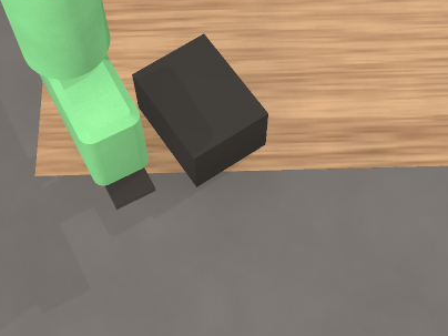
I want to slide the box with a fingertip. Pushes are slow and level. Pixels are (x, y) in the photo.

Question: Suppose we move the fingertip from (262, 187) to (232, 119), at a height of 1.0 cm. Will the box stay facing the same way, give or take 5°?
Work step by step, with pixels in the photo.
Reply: In the photo, it goes mostly up.
The center of mass is at (200, 110). Projected to the push's height, it's at (200, 118).
The push's line passes right of the center of mass.
Pushing up, right of the center of mass, turns it counterclockwise.
Answer: No.
